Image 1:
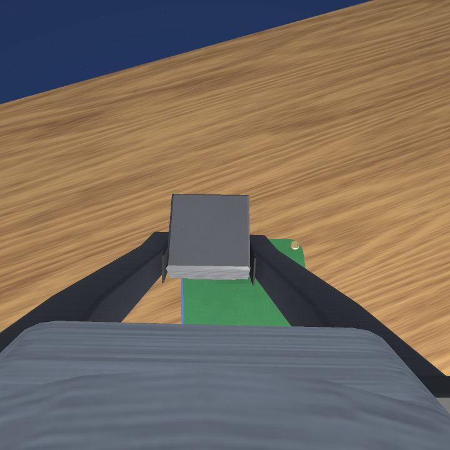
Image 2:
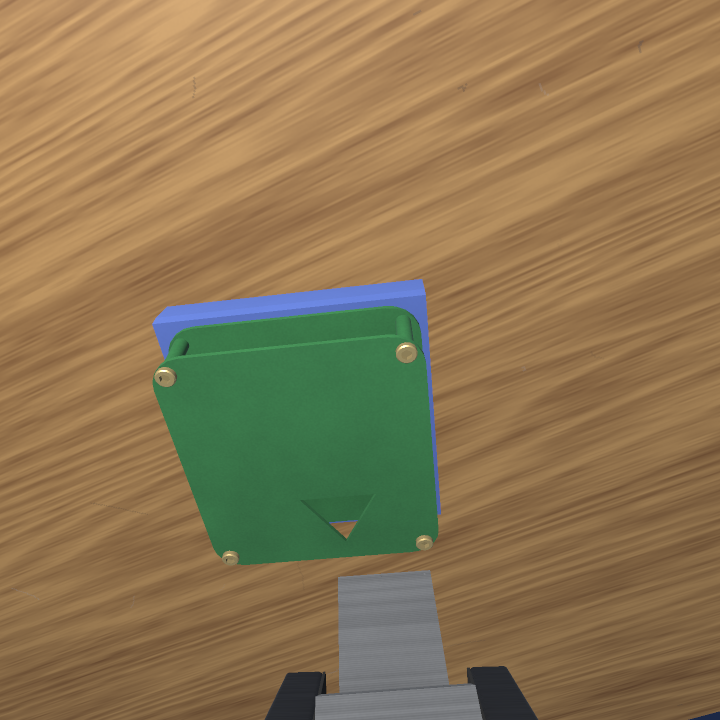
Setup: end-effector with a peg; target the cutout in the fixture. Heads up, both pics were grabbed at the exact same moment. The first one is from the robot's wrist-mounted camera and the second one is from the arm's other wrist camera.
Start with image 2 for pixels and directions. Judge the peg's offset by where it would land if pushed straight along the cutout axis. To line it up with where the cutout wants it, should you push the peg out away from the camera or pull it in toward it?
Push out
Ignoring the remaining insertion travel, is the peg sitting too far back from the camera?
No.
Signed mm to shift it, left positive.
14 mm
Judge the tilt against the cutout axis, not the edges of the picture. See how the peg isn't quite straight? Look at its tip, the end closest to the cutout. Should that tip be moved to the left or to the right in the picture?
Right
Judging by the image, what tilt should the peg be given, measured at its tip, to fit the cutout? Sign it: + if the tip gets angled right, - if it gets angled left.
3°
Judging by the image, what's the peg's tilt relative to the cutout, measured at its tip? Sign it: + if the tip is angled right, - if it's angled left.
-3°
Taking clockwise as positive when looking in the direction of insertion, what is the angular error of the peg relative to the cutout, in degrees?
4°
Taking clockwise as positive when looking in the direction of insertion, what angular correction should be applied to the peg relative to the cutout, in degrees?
-4°
